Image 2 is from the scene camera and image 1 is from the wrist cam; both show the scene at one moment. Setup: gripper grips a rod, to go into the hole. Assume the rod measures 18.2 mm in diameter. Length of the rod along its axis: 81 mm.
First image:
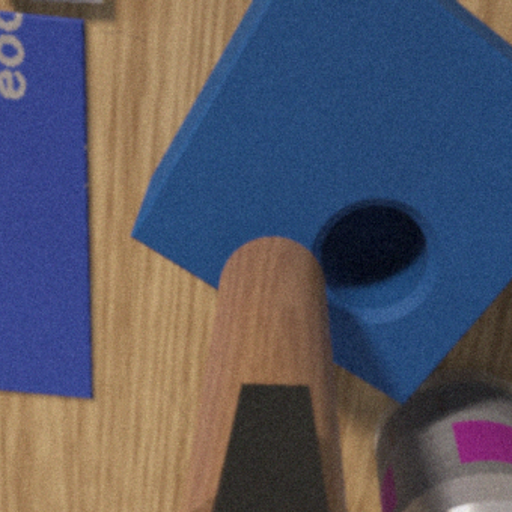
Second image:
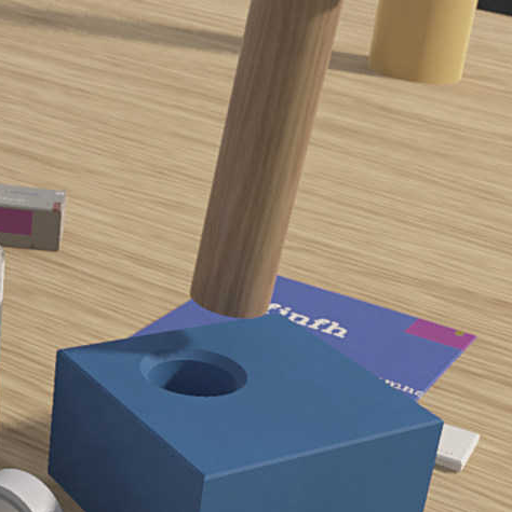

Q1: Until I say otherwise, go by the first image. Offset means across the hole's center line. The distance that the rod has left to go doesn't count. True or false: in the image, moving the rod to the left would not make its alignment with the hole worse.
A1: False

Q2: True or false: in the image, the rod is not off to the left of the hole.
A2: False

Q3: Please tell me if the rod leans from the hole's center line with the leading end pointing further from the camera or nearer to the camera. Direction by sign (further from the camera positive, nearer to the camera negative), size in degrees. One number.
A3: +5

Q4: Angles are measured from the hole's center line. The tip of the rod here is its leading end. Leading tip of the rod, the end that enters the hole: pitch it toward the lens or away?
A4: Toward the lens
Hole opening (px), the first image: (374, 263)
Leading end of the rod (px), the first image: (272, 290)
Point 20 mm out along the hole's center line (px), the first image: (382, 312)
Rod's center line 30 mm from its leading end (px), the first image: (269, 360)
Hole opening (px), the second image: (193, 371)
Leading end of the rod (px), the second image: (229, 299)
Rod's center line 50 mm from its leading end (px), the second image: (278, 82)
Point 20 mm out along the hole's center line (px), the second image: (204, 286)
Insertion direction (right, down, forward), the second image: [-0.12, 0.89, 0.45]
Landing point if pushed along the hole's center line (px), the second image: (223, 342)
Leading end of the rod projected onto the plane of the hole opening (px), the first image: (273, 265)

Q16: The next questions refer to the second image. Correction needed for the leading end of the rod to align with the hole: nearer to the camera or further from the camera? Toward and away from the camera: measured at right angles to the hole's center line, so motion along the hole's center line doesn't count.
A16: Nearer

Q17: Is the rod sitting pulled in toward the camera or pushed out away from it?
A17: Pushed out away from the camera, 17 mm.
